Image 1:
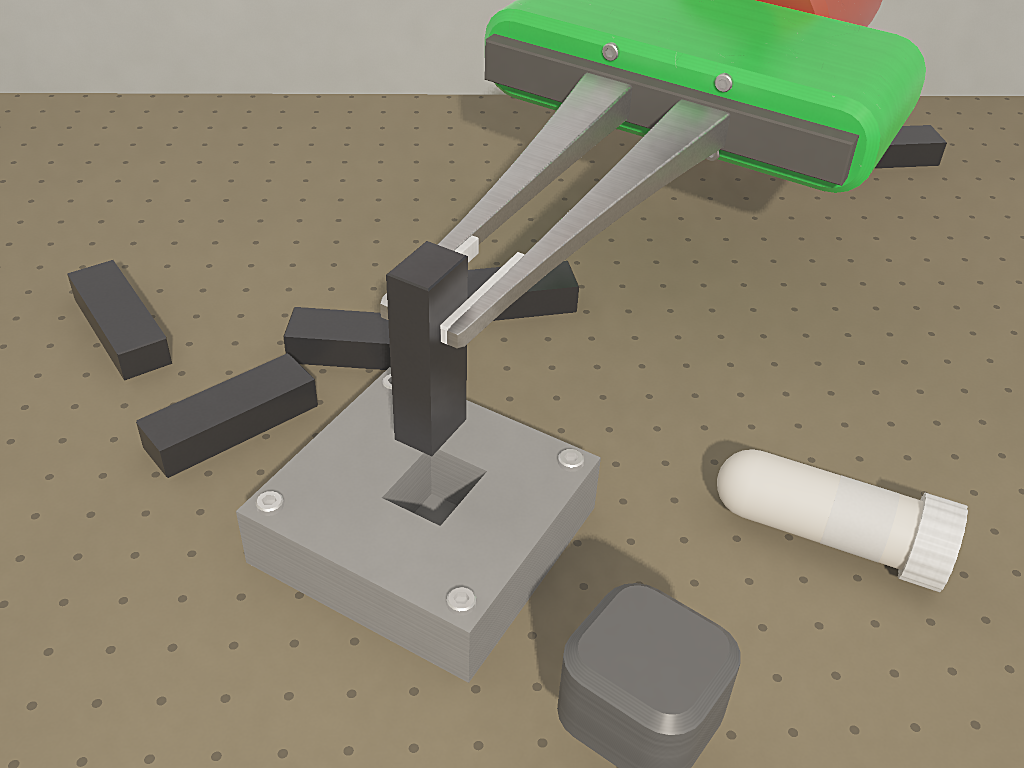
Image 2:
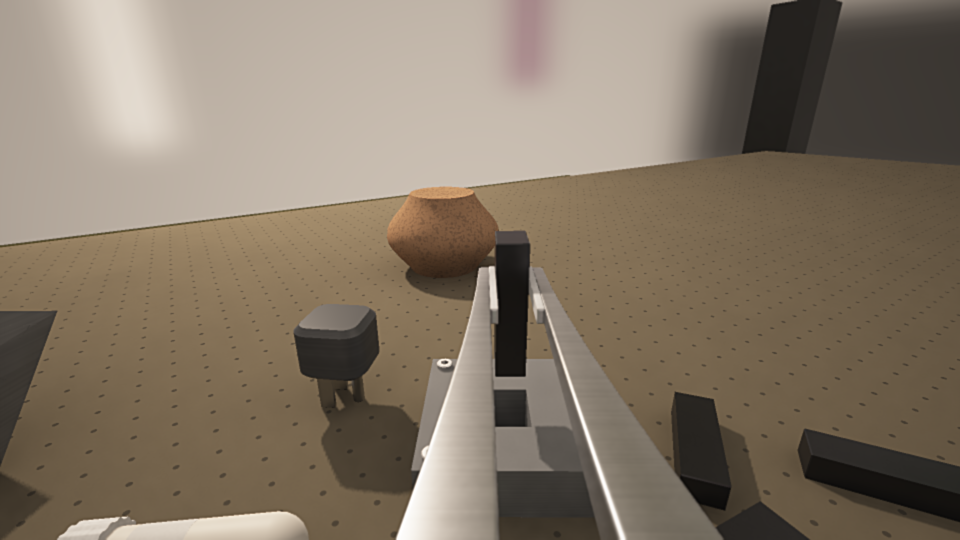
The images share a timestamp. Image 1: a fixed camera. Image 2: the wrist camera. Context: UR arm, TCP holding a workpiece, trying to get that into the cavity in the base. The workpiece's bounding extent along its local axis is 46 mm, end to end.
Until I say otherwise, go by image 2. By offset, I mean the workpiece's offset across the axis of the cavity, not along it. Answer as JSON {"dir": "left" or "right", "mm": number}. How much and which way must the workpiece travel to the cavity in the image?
{"dir": "left", "mm": 0.9}

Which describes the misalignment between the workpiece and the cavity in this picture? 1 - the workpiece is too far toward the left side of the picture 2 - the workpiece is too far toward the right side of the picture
2

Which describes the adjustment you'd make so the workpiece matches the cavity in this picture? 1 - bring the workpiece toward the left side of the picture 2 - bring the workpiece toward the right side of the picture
1
